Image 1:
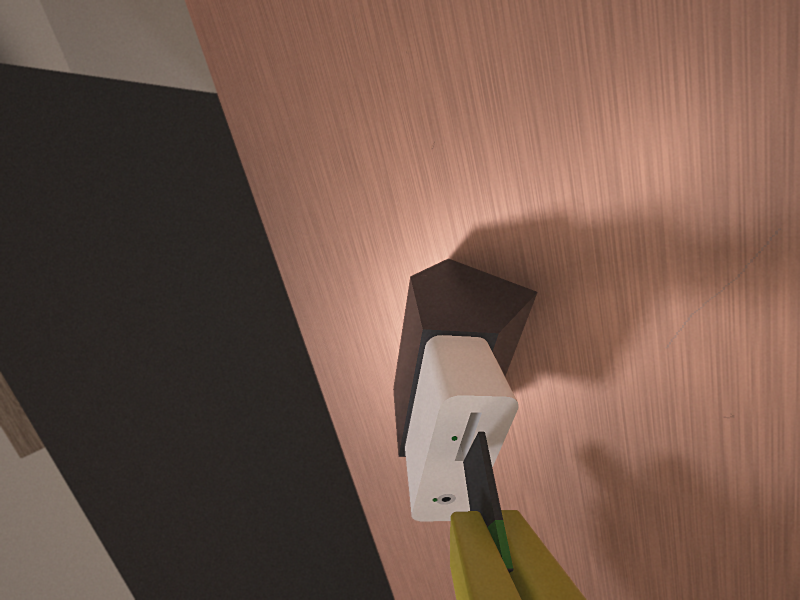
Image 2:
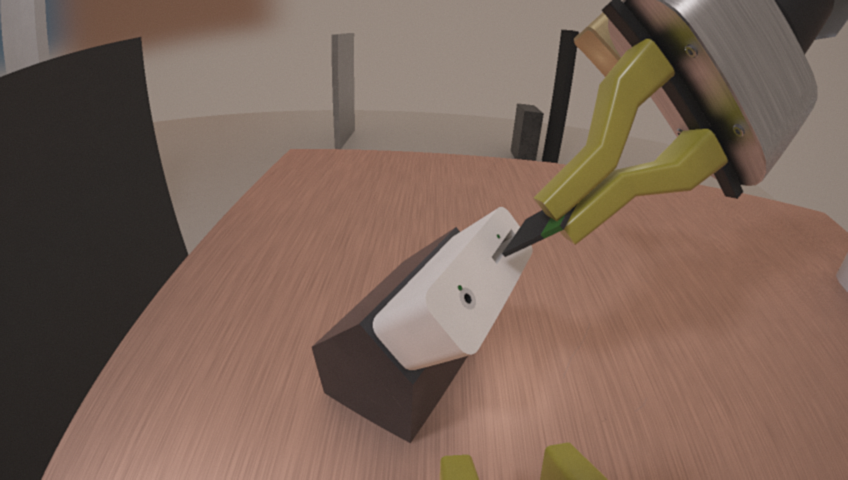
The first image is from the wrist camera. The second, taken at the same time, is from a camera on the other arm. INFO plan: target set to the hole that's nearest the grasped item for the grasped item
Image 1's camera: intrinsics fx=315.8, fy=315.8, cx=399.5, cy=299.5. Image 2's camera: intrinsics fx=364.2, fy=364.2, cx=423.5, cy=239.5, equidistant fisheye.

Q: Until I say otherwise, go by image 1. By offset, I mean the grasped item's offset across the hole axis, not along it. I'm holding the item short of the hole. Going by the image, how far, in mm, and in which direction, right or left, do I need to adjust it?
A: 1 mm, left
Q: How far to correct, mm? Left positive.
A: 1 mm
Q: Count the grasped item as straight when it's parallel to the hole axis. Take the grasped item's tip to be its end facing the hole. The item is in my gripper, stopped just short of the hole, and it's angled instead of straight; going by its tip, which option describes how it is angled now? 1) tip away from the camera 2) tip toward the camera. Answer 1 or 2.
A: 2
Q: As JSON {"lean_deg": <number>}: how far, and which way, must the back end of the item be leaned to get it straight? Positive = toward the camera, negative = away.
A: {"lean_deg": 11.7}
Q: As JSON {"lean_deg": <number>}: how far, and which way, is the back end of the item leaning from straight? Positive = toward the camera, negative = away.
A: {"lean_deg": -11.7}
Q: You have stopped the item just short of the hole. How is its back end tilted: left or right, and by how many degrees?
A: Left, 7.3°
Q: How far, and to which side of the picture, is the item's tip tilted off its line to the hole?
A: 7.3° to the right
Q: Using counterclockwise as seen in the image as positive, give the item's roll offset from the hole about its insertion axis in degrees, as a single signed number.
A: 4.5
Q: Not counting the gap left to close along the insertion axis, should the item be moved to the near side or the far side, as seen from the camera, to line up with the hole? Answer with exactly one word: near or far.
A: far
